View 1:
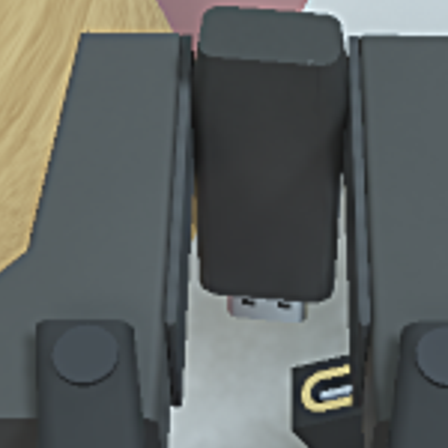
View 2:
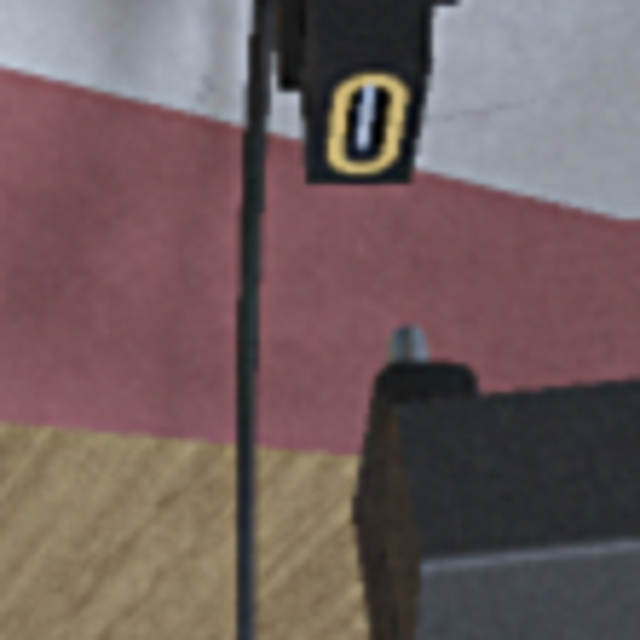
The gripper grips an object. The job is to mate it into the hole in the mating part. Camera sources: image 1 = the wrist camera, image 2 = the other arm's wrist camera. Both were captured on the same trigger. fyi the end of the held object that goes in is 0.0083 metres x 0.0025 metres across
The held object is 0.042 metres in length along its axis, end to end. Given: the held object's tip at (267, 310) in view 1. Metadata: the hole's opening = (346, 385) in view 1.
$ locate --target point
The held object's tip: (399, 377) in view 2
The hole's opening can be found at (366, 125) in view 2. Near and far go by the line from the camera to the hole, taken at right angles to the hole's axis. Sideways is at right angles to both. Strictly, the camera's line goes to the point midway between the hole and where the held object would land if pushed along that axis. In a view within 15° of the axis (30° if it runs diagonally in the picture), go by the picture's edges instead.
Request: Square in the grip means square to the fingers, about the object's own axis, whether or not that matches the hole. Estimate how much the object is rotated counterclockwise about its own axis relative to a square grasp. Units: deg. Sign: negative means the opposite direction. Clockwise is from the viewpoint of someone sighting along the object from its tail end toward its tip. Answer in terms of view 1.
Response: -5.3
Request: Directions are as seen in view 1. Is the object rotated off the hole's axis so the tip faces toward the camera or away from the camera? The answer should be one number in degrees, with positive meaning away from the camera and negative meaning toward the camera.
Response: 15.2
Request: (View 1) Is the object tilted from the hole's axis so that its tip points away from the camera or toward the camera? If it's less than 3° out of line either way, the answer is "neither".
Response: away
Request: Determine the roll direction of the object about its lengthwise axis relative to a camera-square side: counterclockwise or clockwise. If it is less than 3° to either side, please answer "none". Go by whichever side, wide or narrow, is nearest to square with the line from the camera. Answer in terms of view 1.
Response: clockwise
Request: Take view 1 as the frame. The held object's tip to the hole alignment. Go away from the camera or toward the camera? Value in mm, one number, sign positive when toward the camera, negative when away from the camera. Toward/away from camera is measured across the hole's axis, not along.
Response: -1
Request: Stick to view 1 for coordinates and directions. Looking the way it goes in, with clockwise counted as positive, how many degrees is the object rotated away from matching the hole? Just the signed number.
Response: +5.3
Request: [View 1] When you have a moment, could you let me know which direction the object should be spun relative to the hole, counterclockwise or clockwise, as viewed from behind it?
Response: Counterclockwise
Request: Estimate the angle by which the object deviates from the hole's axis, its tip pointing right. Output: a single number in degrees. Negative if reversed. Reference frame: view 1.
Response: -20.4
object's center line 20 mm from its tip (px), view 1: (268, 194)
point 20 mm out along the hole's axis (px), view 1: (269, 294)
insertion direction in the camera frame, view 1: [0.41, 0.63, 0.66]
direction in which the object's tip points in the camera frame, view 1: [-0.02, 0.68, 0.73]
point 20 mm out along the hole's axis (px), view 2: (384, 388)
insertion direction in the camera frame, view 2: [-0.04, -0.96, 0.29]
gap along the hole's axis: 19 mm
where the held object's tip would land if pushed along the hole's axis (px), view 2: (381, 132)
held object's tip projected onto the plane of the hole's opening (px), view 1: (339, 396)
